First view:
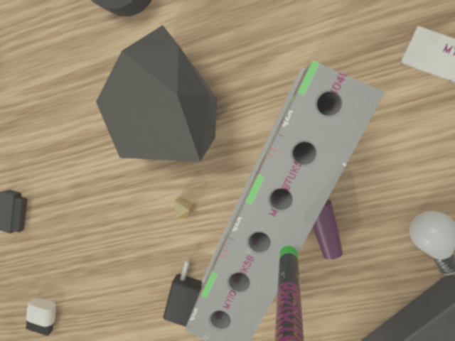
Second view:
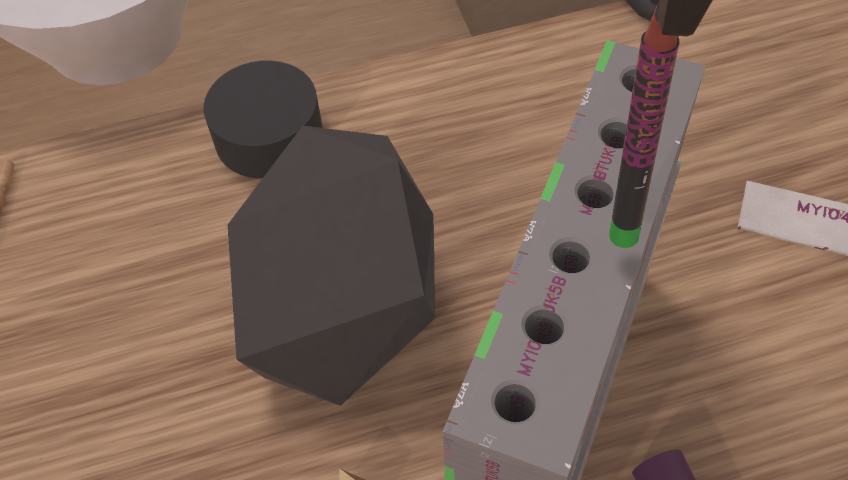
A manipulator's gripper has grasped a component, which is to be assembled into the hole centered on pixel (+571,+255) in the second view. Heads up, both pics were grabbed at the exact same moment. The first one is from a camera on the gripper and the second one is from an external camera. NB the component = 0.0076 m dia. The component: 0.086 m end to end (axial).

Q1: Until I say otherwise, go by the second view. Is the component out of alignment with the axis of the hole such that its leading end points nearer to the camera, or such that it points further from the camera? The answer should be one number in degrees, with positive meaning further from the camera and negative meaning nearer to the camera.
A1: -1

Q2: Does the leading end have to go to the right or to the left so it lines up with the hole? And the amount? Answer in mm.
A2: Left, 12.3 mm

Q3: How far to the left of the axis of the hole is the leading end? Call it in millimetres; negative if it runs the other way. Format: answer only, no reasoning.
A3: -12.3

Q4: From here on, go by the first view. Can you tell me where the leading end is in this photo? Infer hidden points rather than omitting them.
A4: [288, 253]

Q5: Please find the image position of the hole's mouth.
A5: [259, 243]

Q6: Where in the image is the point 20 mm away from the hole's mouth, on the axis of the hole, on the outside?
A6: [256, 263]

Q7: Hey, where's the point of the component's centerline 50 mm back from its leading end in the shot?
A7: [289, 323]

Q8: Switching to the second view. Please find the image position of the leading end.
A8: [623, 238]

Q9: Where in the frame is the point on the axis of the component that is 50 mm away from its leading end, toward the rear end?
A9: [648, 104]

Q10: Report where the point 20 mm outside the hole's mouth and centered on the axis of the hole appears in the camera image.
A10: [578, 212]

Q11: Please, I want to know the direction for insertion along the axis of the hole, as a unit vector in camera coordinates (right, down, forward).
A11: [0.03, 0.56, 0.83]

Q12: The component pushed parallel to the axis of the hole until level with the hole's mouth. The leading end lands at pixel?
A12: [619, 254]

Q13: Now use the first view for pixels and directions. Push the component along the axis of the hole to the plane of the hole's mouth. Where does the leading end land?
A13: [288, 245]
